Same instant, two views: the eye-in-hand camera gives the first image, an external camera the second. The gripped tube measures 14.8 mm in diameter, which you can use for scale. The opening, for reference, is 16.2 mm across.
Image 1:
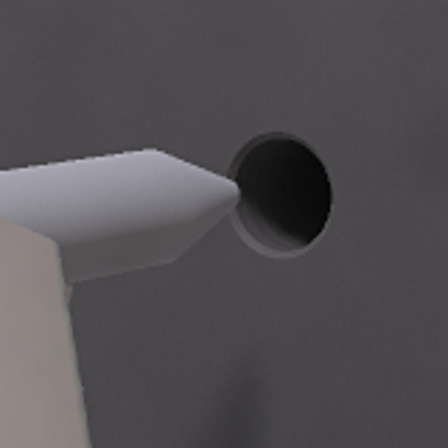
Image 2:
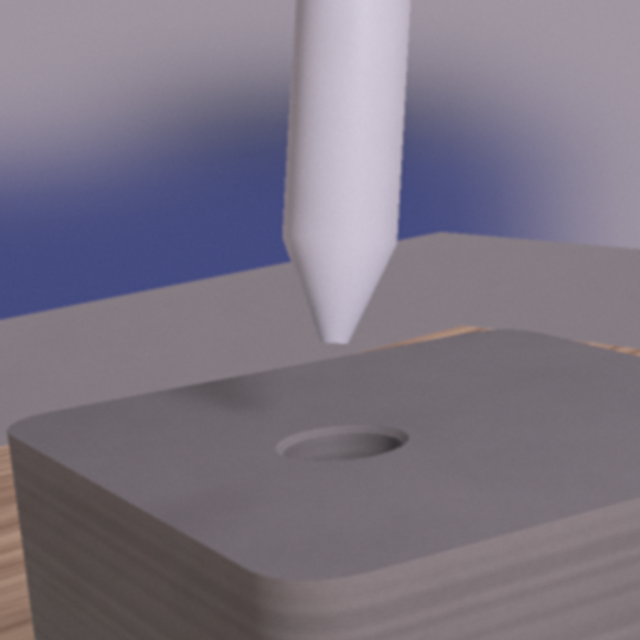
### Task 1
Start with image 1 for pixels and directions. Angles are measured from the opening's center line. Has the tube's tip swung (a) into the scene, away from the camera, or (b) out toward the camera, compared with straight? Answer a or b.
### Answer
b
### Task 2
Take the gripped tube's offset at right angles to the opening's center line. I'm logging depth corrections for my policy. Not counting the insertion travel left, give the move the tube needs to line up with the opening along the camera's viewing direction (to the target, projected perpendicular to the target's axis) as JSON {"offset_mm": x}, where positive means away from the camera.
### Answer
{"offset_mm": 1.6}
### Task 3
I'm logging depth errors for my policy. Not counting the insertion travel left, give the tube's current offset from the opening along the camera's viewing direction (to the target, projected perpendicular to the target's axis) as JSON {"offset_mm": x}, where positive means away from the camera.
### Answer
{"offset_mm": -1.6}
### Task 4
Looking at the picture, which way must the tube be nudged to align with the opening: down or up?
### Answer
Down
